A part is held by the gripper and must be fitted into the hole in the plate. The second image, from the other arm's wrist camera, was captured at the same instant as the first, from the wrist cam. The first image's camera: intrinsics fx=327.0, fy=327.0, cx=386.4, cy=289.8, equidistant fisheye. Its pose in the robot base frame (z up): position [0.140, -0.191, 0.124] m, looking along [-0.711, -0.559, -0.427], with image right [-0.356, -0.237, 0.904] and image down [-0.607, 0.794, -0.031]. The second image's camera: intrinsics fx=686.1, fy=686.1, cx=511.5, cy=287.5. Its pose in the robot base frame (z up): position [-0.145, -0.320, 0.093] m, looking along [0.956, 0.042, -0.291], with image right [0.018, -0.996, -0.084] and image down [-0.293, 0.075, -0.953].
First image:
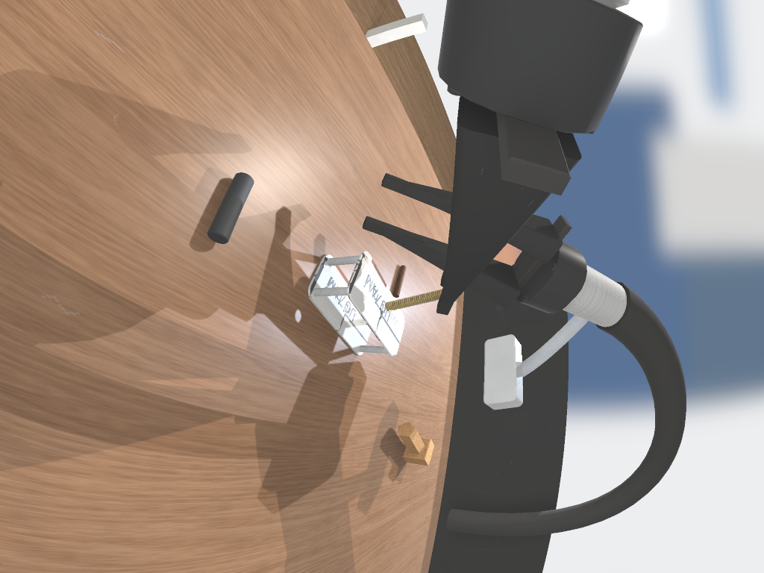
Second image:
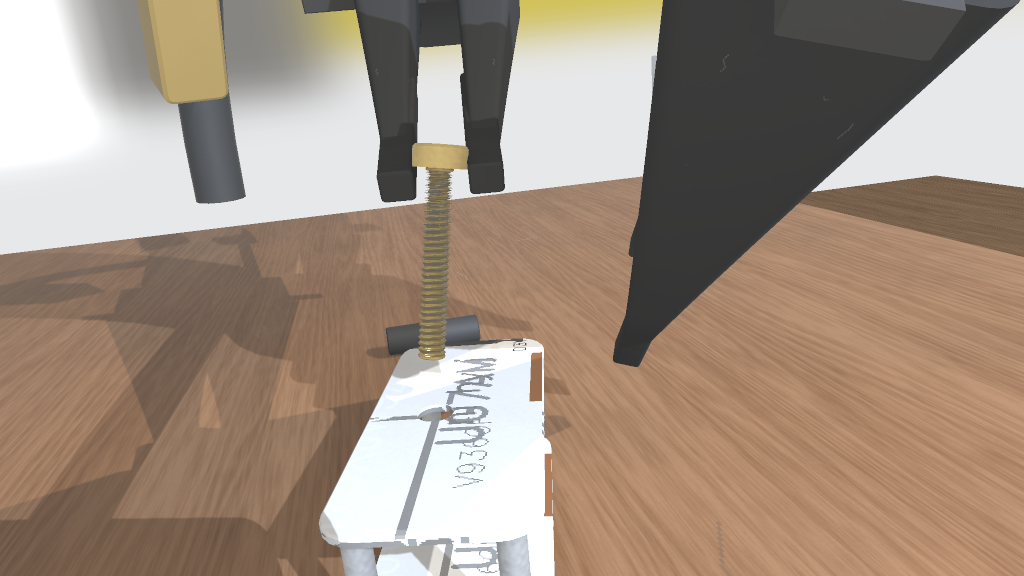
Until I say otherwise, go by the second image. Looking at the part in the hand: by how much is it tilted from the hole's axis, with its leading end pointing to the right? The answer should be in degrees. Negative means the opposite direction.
-9
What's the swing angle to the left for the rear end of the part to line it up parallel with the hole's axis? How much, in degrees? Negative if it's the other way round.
+9
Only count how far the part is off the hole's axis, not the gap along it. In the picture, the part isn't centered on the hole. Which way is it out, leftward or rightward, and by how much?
Rightward, 1 mm
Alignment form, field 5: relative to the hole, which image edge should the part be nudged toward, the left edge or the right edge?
Left edge
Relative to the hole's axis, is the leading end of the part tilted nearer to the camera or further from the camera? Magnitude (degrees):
nearer, 6 deg
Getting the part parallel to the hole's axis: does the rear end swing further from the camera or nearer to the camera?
nearer
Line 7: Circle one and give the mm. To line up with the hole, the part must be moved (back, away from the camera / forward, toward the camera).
Forward, toward the camera, 9 mm
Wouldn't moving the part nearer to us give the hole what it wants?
Yes
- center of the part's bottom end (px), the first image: [387, 306]
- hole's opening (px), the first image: [380, 313]
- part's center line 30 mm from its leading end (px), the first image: [432, 296]
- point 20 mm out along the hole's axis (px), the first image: [408, 313]
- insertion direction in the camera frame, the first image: [-0.90, 0.03, 0.43]
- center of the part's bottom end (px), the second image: [431, 356]
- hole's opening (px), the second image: [435, 412]
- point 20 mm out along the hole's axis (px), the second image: [423, 321]
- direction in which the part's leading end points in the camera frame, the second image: [-0.06, 0.98, 0.16]
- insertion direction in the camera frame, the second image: [0.08, 0.95, 0.29]
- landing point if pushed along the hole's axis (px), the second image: [436, 394]
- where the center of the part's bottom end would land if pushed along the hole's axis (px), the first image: [374, 307]
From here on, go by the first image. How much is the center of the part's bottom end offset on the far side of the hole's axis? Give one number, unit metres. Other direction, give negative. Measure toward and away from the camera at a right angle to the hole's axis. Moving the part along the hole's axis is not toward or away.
-0.008
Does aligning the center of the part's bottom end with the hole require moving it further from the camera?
yes
